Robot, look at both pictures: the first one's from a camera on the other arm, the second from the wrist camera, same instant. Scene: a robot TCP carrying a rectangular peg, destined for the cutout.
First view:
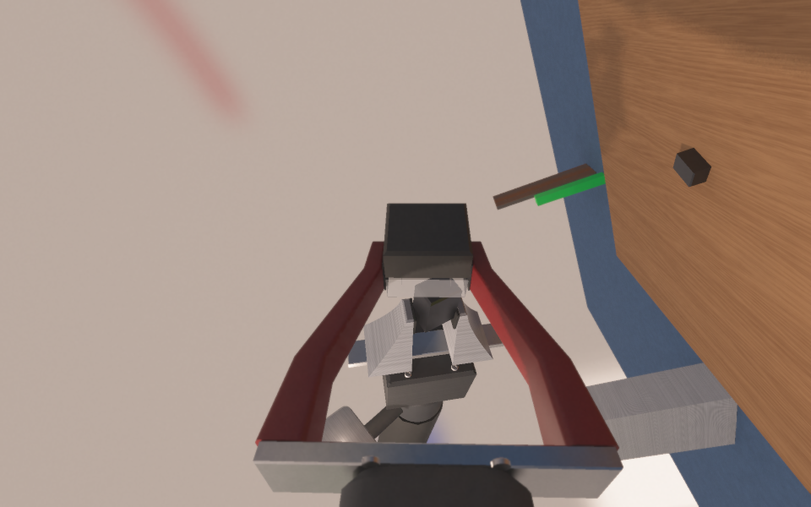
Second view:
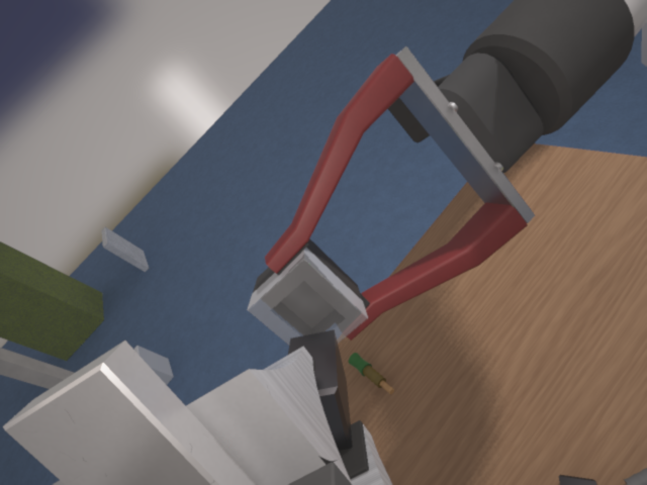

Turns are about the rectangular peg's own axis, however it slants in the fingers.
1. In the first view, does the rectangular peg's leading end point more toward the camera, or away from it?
toward

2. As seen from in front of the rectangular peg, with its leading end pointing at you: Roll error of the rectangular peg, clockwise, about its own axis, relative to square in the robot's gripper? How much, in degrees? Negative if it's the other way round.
-21

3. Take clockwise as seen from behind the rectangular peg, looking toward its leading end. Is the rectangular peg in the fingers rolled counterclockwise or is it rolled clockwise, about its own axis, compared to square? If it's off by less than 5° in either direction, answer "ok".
clockwise
